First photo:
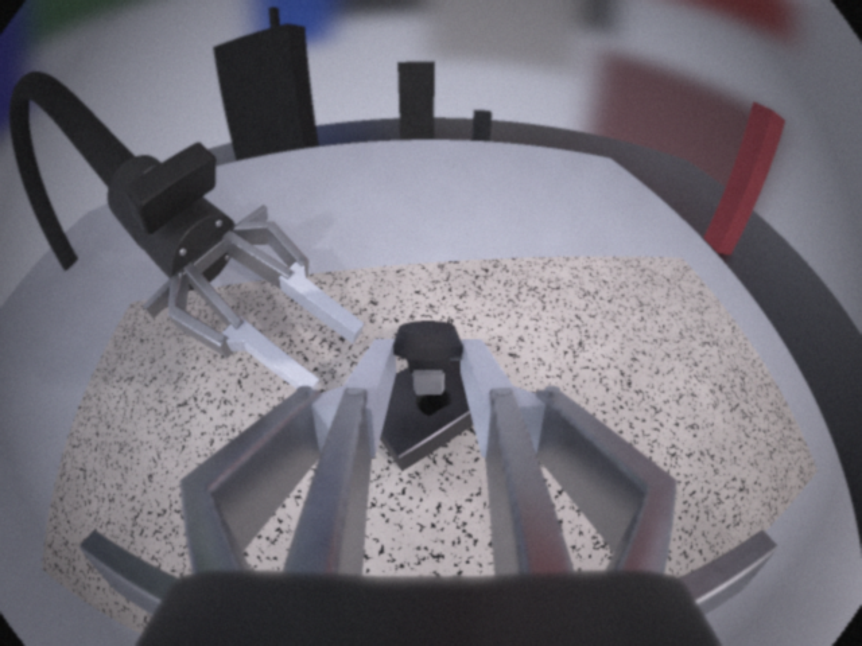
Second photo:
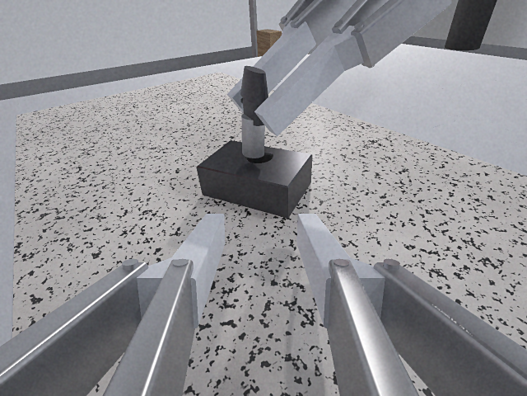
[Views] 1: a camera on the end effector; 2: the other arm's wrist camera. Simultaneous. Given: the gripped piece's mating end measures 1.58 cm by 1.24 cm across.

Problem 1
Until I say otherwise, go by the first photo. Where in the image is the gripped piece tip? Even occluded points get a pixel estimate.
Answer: (428, 387)

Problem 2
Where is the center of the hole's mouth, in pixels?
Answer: (434, 401)

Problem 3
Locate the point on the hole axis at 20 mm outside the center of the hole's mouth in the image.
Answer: (434, 381)

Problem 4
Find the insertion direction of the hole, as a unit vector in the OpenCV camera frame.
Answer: [0.00, 0.68, 0.73]

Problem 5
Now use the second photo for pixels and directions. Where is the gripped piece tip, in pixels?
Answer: (253, 153)

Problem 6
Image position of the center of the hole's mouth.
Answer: (259, 156)

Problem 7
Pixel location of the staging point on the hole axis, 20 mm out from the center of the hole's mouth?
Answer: (257, 129)

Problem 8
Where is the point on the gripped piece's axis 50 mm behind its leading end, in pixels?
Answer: (254, 73)

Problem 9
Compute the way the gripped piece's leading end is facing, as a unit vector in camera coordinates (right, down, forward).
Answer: [-0.02, 0.82, 0.58]

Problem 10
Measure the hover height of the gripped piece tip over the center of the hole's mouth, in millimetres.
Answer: 5 mm

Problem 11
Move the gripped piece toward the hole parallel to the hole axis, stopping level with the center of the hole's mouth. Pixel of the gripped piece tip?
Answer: (254, 160)

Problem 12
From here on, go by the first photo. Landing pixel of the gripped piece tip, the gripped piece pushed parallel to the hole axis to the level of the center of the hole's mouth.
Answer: (428, 392)

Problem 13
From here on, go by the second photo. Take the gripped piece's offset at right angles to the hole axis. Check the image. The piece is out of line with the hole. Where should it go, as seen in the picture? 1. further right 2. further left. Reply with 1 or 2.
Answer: 1

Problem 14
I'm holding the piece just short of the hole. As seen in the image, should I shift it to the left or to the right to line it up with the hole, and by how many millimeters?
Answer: To the right, 4 mm

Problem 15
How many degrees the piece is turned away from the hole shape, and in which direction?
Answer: 35° clockwise

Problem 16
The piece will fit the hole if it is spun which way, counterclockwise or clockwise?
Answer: counterclockwise

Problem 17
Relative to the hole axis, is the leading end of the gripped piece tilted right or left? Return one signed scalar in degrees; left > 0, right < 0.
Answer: 5

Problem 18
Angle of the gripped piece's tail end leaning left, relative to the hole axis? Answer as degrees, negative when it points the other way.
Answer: -5

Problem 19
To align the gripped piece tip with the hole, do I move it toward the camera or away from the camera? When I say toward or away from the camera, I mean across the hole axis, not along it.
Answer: away

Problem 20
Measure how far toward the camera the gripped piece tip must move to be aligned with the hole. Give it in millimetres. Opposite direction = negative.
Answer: -5

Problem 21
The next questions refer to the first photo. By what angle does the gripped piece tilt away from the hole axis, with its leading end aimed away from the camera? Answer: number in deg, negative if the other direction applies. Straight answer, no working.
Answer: 5

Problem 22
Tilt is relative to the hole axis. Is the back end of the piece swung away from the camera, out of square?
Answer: No
